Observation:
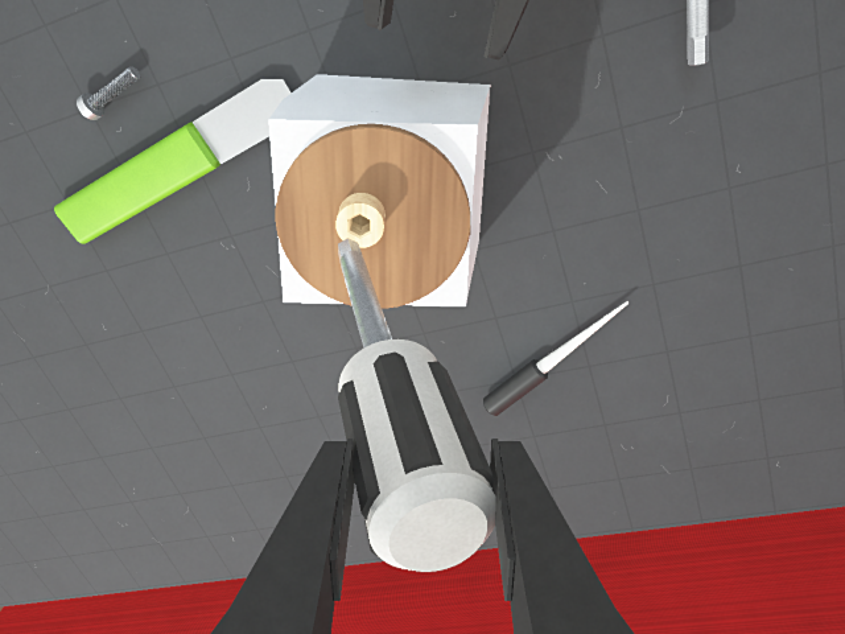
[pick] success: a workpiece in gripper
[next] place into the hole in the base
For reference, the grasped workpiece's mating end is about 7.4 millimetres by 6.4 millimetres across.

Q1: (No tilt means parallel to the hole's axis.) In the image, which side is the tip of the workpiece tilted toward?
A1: Left
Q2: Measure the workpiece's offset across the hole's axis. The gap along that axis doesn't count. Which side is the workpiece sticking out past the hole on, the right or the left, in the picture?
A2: left
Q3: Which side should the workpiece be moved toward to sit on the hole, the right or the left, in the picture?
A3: right
